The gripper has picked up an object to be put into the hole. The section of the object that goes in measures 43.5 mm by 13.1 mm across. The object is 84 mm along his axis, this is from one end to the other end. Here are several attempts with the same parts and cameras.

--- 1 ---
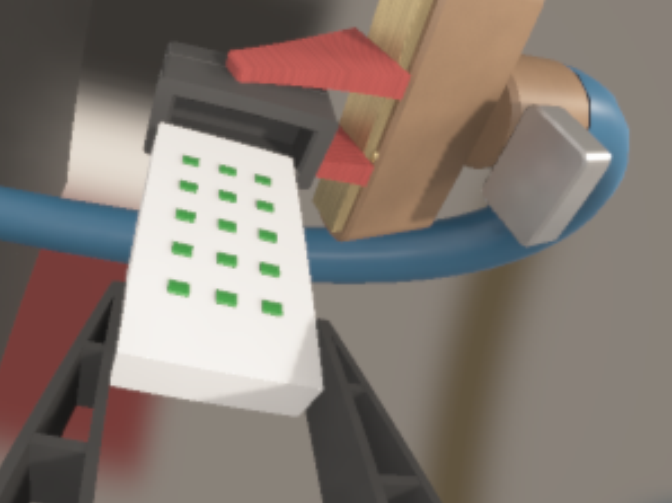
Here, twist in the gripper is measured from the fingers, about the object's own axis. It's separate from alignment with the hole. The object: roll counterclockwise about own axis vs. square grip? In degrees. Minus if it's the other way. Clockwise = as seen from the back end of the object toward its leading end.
-2.3
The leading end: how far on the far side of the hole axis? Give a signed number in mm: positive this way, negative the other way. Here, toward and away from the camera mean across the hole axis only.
1.7
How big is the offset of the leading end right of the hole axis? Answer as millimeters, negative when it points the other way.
-6.0
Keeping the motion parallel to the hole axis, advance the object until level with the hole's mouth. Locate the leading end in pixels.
[221, 140]

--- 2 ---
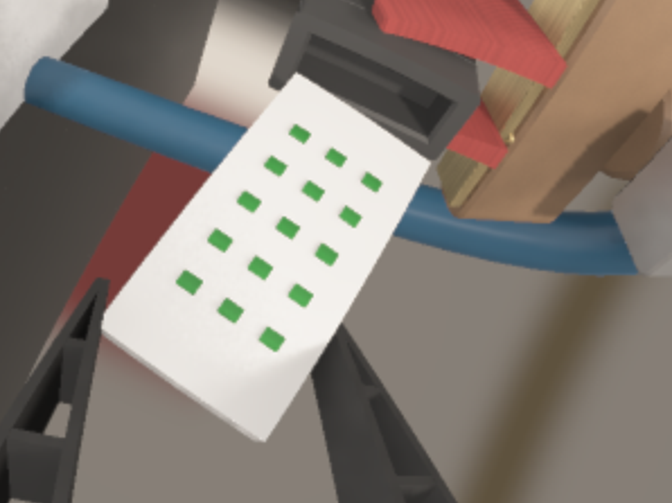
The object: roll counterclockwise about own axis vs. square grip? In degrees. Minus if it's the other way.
7.4
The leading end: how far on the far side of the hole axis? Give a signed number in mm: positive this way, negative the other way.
1.5
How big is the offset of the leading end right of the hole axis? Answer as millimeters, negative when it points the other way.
-2.9
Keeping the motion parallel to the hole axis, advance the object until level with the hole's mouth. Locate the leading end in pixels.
[363, 92]

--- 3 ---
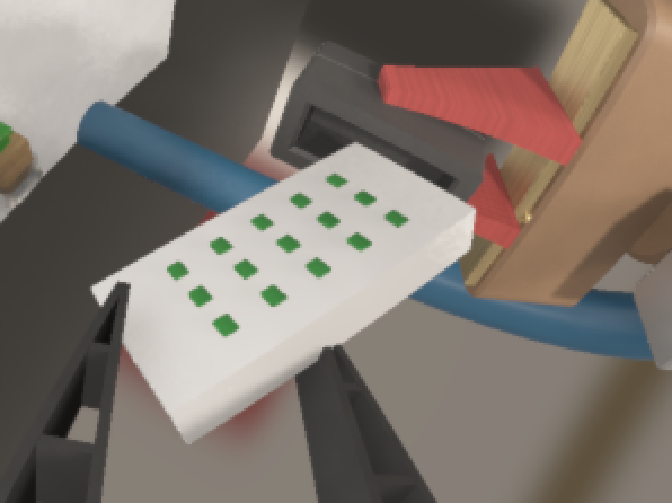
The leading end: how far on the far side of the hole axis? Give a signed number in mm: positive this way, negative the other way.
-4.4
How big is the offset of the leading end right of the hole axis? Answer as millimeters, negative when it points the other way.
12.9
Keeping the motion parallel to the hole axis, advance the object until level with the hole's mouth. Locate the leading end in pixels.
[417, 166]

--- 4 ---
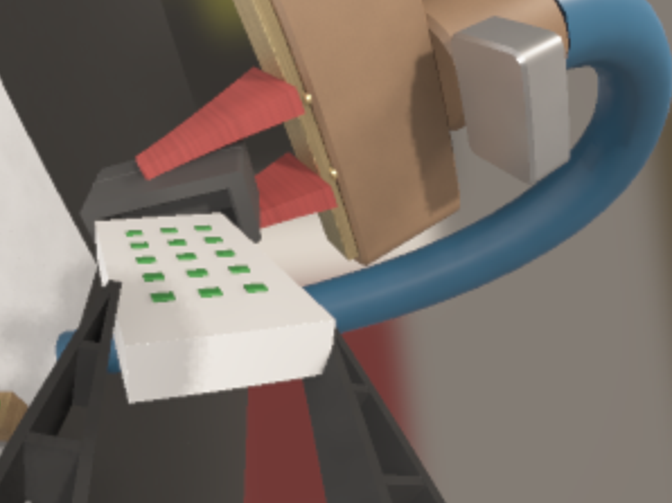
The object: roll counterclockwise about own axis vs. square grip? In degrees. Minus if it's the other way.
13.0
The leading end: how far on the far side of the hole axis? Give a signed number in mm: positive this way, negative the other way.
-1.1
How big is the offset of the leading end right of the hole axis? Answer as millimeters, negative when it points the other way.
-2.8
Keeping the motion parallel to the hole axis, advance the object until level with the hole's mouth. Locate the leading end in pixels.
[162, 221]

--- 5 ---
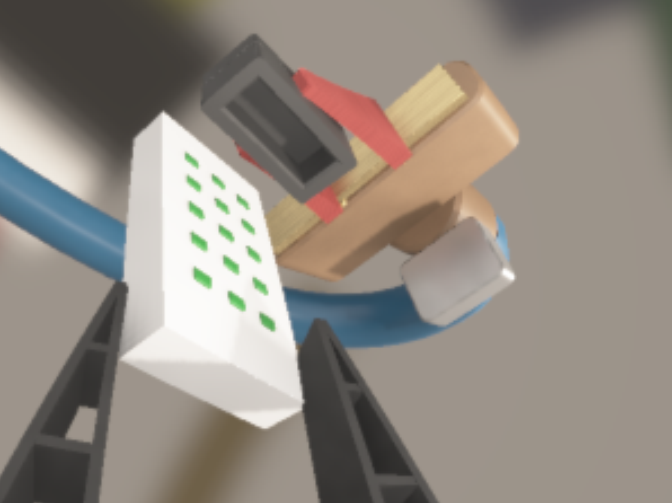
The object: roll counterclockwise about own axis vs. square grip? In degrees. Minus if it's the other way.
-31.2
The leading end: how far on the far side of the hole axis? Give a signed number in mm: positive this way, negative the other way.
-7.8
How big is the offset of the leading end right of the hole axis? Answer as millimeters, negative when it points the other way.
-30.2
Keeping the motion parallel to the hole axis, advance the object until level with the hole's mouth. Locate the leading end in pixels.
[201, 124]

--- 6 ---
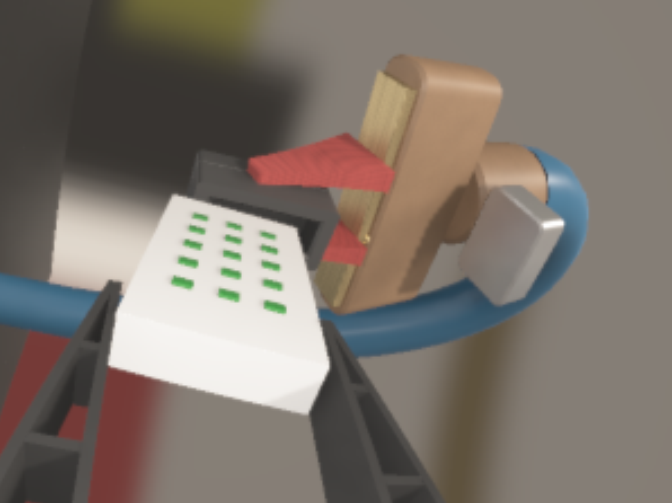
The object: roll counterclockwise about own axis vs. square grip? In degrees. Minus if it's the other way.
-0.8
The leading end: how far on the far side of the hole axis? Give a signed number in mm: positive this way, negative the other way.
-19.8
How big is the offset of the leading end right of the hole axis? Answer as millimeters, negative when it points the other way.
-11.5
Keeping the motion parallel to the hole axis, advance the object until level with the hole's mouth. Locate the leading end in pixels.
[226, 190]

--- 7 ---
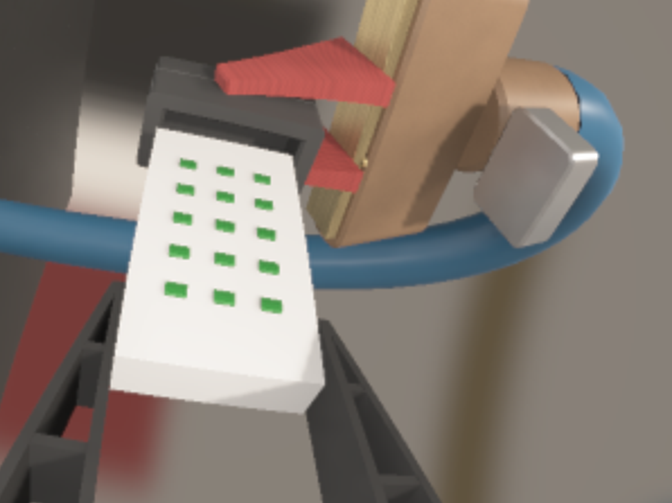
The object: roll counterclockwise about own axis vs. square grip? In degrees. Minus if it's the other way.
1.8
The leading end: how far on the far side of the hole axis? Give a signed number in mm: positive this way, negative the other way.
-3.1
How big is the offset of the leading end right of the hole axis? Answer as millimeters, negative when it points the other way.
-2.6
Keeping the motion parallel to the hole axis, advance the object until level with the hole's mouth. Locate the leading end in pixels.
[221, 139]

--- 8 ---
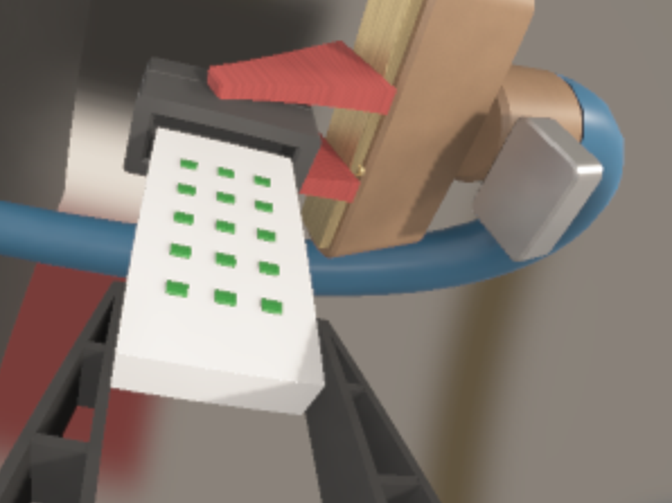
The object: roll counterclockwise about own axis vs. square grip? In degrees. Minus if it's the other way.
0.0
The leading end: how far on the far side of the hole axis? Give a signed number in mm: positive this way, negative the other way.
0.0
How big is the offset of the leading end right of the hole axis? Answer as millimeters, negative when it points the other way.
0.0
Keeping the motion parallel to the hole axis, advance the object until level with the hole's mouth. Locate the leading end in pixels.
[220, 154]
